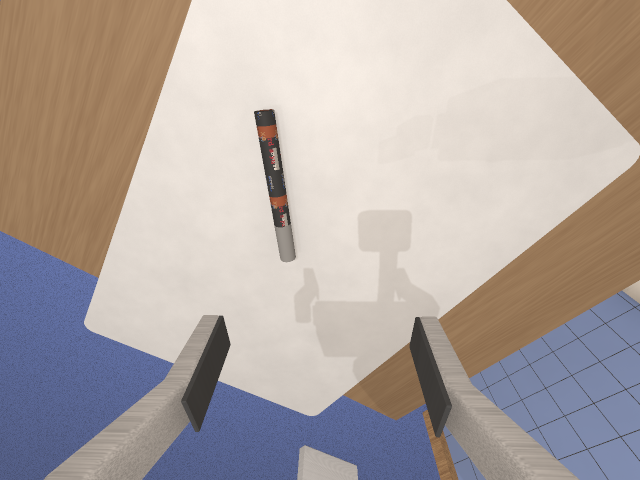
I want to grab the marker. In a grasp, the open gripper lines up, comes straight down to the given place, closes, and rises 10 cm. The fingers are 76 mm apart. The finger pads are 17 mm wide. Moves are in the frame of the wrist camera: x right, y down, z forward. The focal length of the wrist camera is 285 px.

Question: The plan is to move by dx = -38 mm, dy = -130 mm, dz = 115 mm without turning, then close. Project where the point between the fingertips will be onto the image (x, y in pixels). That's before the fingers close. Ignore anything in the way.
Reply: (273, 126)

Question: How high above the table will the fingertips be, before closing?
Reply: 5 mm

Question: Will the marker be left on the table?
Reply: No.

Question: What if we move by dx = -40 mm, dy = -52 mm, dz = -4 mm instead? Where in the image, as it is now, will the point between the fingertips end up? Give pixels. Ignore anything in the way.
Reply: (219, 203)

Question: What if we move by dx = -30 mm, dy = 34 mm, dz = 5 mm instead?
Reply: (247, 406)

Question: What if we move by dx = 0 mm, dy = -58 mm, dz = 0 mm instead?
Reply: (318, 190)

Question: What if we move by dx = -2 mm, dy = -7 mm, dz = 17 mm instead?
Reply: (315, 304)

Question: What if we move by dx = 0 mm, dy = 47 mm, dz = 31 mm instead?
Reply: (318, 402)

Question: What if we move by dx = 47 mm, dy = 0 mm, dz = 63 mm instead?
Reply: (393, 299)

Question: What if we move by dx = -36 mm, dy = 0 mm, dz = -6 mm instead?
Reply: (226, 336)

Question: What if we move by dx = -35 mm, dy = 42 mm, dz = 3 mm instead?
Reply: (237, 427)
